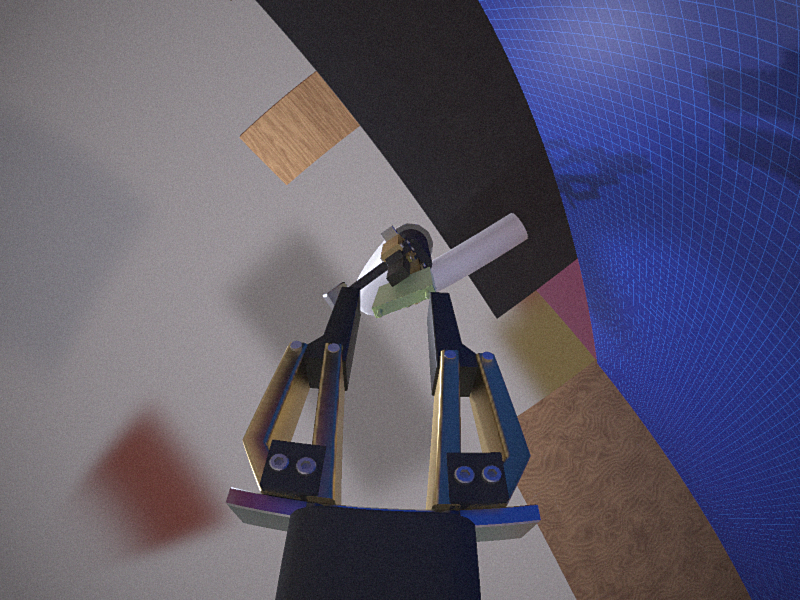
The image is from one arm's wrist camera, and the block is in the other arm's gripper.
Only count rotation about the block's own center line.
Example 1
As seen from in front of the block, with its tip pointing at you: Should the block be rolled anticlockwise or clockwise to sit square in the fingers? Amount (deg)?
12.6° anticlockwise

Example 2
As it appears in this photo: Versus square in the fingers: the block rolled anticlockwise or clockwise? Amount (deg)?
12.6° clockwise

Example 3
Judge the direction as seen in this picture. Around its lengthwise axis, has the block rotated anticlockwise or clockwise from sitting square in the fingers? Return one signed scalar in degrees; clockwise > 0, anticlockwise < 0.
12.6

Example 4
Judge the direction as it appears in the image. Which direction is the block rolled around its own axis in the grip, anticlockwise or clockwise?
clockwise

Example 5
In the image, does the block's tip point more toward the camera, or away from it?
toward
